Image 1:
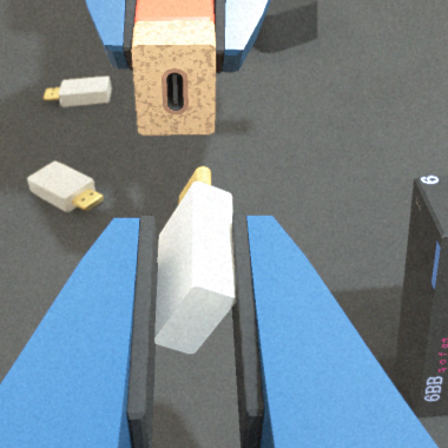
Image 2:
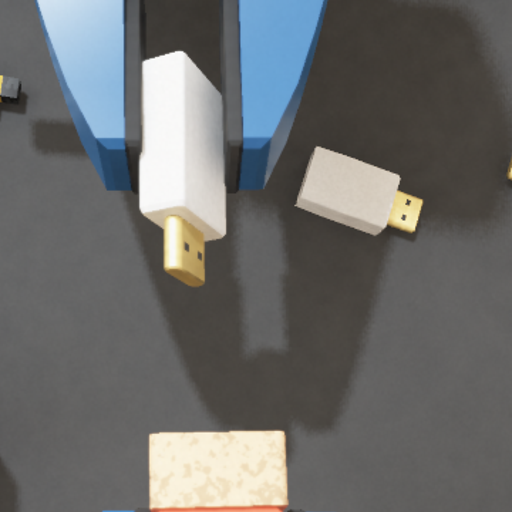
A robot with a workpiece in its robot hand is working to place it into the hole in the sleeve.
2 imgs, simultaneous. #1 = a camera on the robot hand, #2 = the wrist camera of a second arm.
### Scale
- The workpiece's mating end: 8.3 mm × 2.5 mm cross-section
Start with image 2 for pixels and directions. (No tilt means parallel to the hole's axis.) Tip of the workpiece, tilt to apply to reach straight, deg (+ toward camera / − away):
4°

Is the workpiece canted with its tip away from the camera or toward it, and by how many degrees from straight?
Tip away from the camera, 4°

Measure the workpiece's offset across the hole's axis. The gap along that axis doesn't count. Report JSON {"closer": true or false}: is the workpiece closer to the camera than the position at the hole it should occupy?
{"closer": false}

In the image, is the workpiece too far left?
Yes

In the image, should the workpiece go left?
No
